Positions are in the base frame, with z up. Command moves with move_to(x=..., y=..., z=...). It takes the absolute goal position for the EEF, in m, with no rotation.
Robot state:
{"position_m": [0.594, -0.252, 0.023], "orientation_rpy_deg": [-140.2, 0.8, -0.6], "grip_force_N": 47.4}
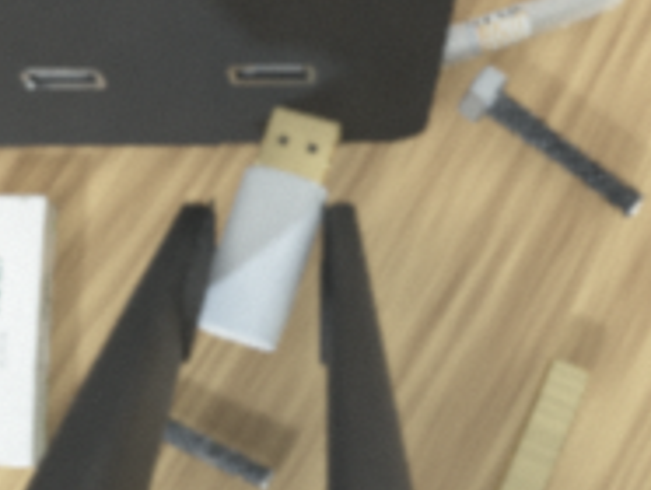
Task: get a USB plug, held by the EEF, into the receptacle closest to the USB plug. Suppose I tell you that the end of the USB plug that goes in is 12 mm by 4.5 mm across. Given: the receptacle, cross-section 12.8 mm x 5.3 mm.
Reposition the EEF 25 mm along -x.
move_to(x=0.569, y=-0.252, z=0.023)
